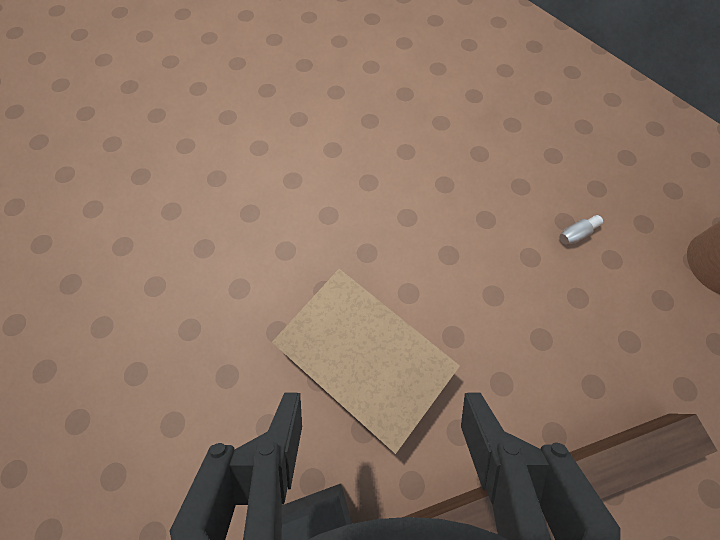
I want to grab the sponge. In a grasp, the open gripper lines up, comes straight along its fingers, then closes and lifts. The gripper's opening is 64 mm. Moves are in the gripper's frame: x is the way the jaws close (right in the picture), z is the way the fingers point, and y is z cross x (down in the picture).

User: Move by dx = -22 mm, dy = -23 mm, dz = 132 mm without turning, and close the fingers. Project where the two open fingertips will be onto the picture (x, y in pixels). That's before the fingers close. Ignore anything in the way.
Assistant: (294, 253) and (385, 253)

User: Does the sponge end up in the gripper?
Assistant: No

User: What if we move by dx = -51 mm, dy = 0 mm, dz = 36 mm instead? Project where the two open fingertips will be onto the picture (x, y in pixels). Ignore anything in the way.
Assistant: (206, 358) and (338, 358)

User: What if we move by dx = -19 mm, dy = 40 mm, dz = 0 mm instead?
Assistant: (261, 485) and (409, 484)
